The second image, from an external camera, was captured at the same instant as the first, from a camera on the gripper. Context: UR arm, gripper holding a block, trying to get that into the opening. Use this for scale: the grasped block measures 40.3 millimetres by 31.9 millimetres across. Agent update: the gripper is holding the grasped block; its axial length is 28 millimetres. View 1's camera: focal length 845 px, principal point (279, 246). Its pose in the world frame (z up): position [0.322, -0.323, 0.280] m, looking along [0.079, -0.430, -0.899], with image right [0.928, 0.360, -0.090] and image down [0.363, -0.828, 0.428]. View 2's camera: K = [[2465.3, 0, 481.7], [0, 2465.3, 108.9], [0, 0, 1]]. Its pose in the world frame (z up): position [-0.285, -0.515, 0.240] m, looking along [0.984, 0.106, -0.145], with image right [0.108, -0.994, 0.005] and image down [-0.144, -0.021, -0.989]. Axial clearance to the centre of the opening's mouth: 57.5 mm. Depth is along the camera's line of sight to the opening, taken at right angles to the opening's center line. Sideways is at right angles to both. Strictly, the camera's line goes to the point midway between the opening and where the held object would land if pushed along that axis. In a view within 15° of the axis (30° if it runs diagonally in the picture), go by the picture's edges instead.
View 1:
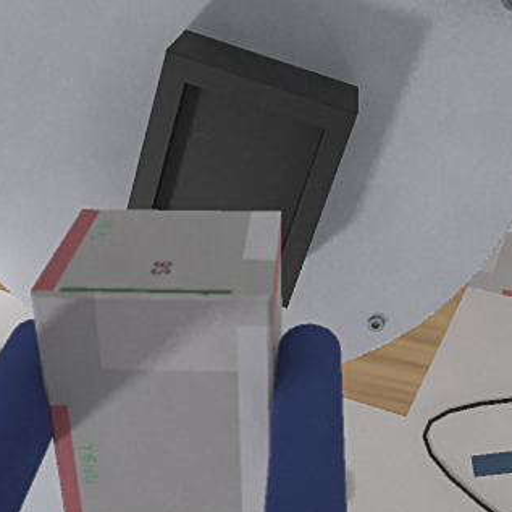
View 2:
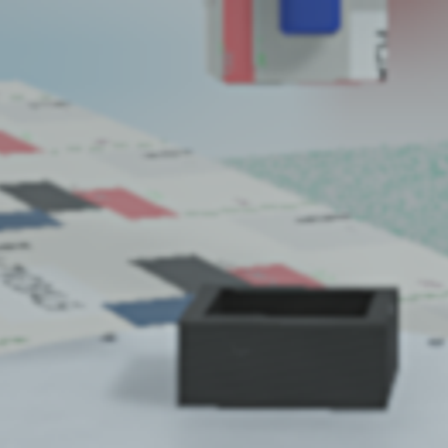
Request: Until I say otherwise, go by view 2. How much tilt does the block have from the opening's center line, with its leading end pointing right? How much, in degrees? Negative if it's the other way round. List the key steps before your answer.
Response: Leading end at (293, 78)
10 mm back along its center line: (293, 39)
If it were straight, that would be at (293, 39)
The difference has a component of 0.0 px right
At about 3.98 px/mm, that's 0.0 / 3.98 = 0.0 mm
Its back end leans asin(0.0 / 10) = 0° that way
Answer: 0

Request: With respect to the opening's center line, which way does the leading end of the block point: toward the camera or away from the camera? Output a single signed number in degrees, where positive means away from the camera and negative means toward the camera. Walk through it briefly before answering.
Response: If it were straight, the block would be seen about 82° from end-on
It's seen about 85° from end-on
Its back end leans 85 - 82 = 3° away from the camera, so its leading end points toward the camera
Answer: -3

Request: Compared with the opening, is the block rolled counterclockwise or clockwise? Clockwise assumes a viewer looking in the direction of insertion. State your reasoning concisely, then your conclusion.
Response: Across its leading end, its midline runs from (216, 80) to (369, 77)
Matched to the opening, that would run from (216, 78) to (370, 79)
So it's rolled about 18° counterclockwise
Answer: counterclockwise

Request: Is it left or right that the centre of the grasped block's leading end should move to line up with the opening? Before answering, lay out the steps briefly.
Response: Leading end at (293, 78), opening at (291, 302)
Gap along the axis ≈ 57.5 mm
Pushed straight in, it lands at (294, 301)
Its miss has a component of 3.5 px right
Scale that way ≈ 3.93 px/mm
Offset = 3.5 / 3.93 = 0.9 mm
Answer: left

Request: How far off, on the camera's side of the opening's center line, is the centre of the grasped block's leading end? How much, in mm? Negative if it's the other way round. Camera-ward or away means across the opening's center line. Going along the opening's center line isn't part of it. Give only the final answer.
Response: -1.2
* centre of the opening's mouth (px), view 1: (230, 187)
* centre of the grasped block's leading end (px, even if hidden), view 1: (188, 317)
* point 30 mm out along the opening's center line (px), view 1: (208, 243)
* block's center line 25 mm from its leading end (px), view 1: (163, 406)
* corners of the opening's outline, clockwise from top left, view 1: (184, 82), (325, 128), (271, 283), (142, 242)
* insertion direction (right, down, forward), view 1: [0.09, -0.43, 0.90]
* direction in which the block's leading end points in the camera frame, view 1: [0.05, -0.44, 0.90]
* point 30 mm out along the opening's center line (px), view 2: (290, 187)
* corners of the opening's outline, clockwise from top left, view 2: (220, 287), (376, 290), (366, 318), (201, 316)
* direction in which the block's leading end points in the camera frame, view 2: [0.00, 1.00, 0.10]
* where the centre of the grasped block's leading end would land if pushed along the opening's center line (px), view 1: (234, 192)
